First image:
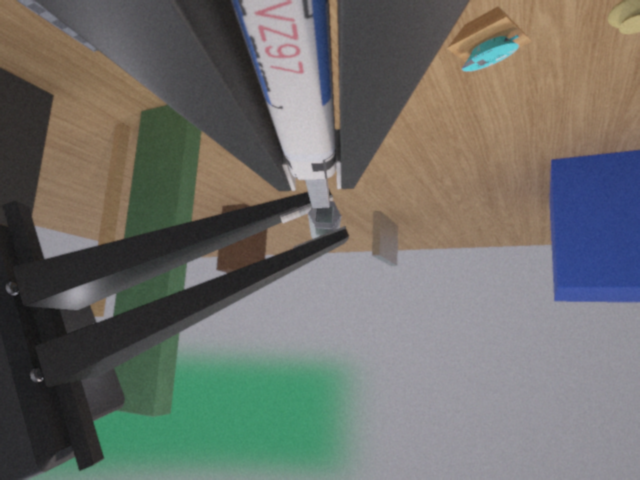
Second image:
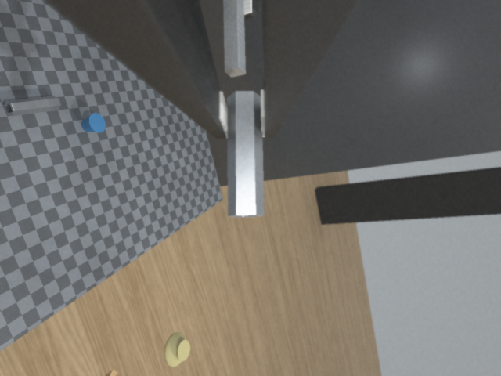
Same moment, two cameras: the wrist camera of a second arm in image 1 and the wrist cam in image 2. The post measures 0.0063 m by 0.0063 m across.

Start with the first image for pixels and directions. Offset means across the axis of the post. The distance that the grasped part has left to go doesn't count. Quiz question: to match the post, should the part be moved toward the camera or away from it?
Away from it
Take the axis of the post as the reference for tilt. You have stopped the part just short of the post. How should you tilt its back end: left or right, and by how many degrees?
Right, 2°
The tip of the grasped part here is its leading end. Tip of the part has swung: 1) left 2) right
2
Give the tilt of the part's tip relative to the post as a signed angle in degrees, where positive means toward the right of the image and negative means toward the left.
+2°
